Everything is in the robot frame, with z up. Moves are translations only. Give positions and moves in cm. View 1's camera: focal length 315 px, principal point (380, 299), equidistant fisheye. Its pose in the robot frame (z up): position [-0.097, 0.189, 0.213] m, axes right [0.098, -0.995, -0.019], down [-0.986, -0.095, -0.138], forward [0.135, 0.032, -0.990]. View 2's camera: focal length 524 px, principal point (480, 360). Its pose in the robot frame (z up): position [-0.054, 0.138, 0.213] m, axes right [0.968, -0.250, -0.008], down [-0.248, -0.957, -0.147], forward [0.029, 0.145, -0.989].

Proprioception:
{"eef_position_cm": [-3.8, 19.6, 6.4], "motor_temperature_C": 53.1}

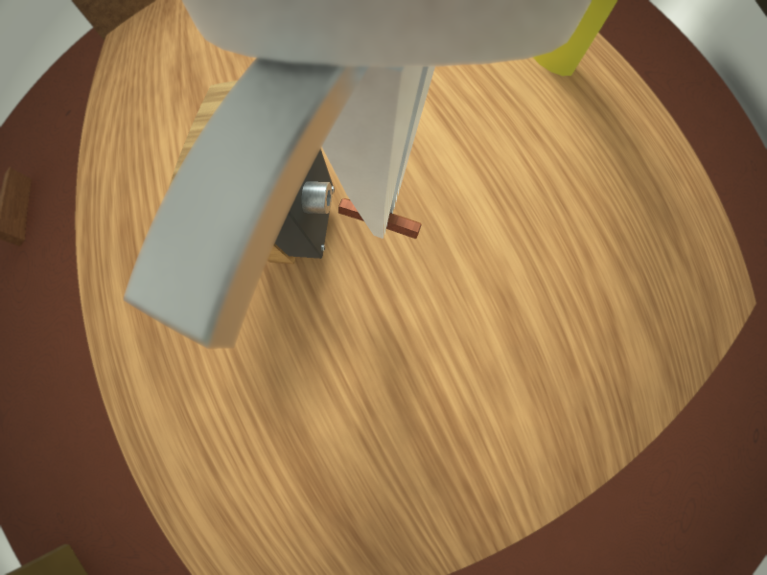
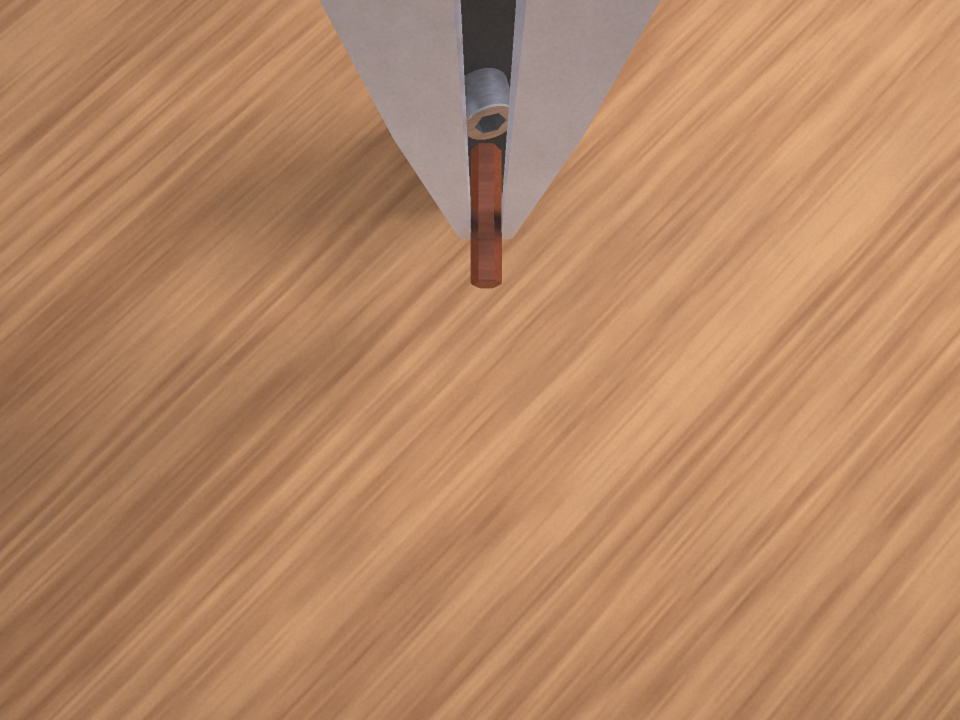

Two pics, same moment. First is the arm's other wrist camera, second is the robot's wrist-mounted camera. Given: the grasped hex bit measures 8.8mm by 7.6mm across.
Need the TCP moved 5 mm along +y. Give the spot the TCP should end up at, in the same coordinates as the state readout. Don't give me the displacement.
[-3.8, 20.1, 6.4]
